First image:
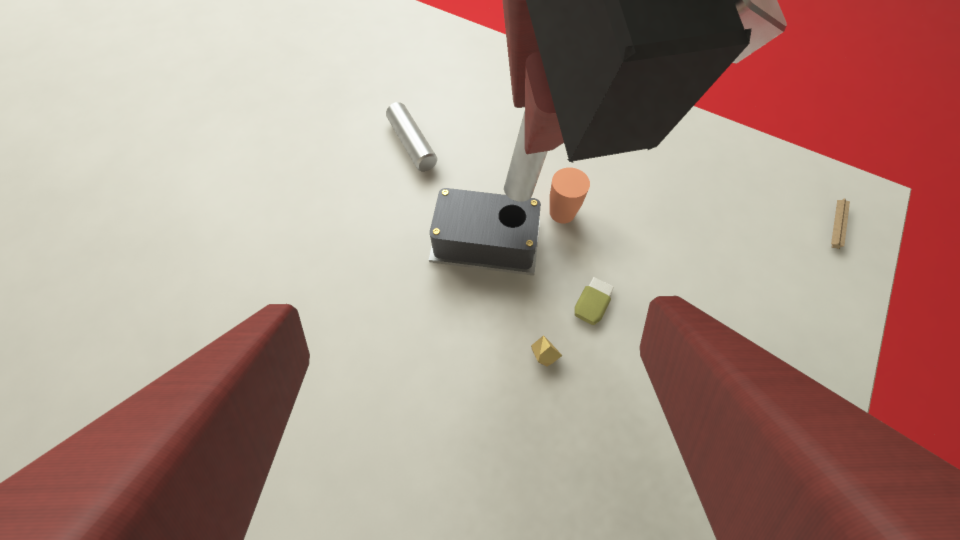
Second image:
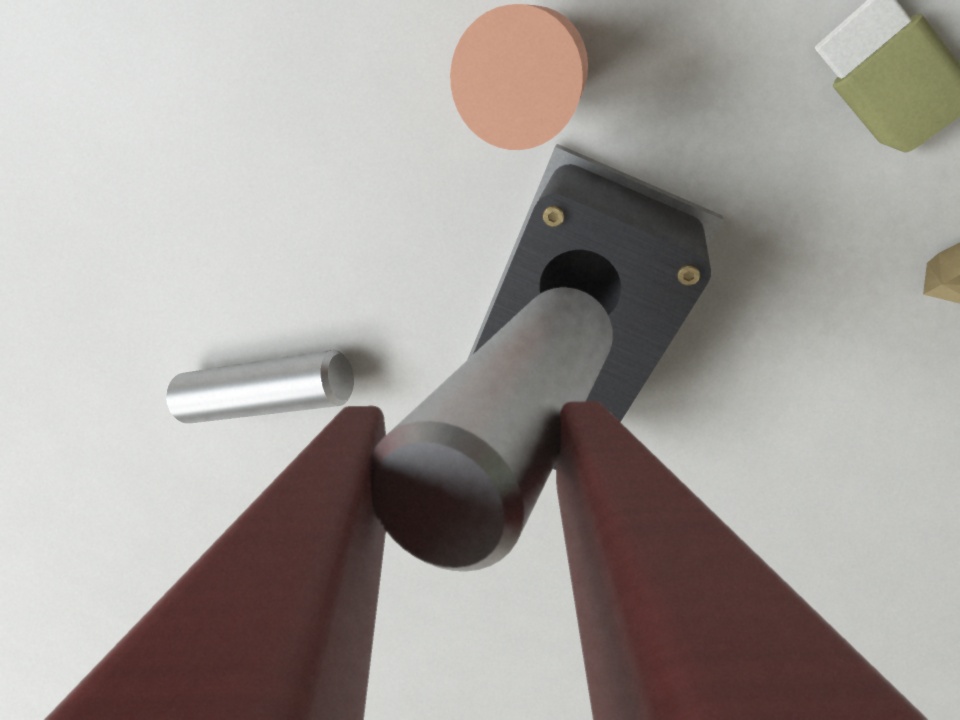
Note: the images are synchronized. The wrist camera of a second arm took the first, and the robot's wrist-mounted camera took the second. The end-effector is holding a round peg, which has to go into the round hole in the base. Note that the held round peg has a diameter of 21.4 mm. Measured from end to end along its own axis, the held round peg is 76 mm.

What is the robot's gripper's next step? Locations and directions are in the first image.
Tilt the round peg's tail end 8° left and 9° closer to the camera, pivoting on its tip. Shift the round peg 0.0019 m left and 0.0007 m closer to the camera. Then slide it straight in.
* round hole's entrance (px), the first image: (512, 216)
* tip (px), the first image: (517, 192)
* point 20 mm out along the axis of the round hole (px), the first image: (514, 200)
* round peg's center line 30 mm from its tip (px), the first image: (527, 160)
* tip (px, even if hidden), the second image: (566, 331)
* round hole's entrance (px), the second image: (579, 288)
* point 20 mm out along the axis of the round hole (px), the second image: (570, 321)
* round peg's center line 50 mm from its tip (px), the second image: (501, 419)
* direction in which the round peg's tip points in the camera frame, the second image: [0.33, -0.32, 0.89]
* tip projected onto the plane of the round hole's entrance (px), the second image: (580, 281)
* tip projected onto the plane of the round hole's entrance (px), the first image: (514, 215)
